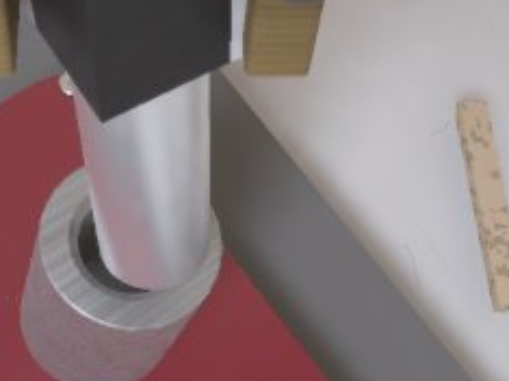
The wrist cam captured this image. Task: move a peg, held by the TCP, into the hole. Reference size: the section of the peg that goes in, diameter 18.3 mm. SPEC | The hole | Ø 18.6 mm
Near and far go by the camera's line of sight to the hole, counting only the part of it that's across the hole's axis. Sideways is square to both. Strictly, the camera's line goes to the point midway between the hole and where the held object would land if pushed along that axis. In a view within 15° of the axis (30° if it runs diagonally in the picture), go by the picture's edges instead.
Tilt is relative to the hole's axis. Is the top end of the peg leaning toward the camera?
No
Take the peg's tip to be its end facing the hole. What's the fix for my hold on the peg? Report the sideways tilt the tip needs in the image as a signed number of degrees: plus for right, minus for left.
-16°
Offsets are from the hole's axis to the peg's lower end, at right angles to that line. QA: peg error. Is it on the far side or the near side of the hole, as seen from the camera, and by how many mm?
Near side, 3 mm
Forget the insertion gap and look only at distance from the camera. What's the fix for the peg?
Move it away from the camera.
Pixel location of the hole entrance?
(131, 239)
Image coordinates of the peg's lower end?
(155, 246)
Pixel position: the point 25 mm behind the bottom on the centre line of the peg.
(147, 160)
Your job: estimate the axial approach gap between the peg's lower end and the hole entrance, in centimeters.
1.0
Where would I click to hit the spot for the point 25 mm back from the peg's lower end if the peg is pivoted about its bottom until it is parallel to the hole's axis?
(185, 188)
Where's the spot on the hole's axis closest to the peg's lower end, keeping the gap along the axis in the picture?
(141, 219)
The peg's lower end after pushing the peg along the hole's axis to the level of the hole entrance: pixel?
(145, 265)
